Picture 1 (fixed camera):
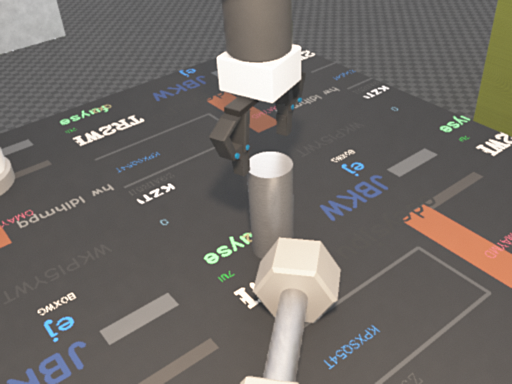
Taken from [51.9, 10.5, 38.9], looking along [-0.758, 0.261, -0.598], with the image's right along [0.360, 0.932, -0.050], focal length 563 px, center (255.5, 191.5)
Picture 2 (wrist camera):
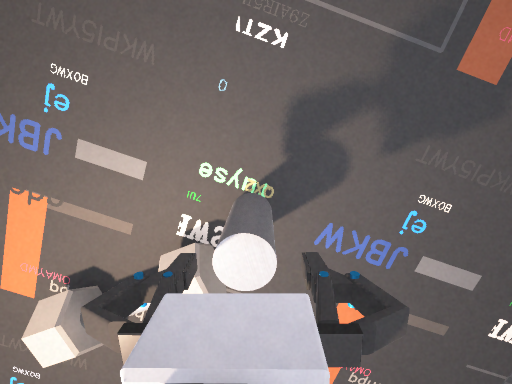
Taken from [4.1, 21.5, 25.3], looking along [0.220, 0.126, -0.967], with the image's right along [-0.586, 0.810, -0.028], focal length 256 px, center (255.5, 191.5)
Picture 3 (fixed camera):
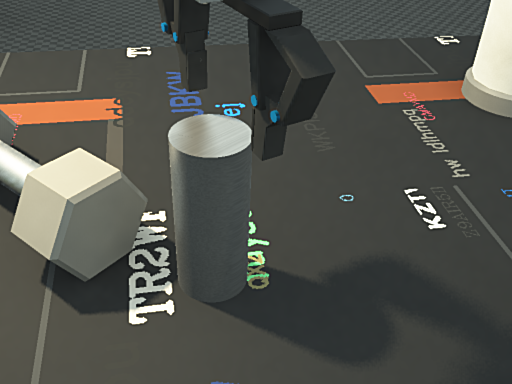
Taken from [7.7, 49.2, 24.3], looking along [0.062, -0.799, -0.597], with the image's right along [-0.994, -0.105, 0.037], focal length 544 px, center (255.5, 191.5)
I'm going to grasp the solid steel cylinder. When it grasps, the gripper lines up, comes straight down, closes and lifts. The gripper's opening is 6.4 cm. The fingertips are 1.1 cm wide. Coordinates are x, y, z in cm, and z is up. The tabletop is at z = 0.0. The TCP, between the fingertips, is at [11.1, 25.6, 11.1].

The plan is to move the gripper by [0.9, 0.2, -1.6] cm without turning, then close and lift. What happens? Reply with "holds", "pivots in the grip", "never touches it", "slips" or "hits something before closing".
holds

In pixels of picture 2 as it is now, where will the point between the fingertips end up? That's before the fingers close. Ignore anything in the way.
[244, 259]

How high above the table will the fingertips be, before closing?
9.5 cm

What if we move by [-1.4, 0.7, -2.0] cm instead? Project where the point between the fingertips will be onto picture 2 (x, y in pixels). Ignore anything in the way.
[270, 236]

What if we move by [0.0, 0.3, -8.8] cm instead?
[256, 215]

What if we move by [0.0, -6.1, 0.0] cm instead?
[163, 203]

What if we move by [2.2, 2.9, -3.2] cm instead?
[265, 280]
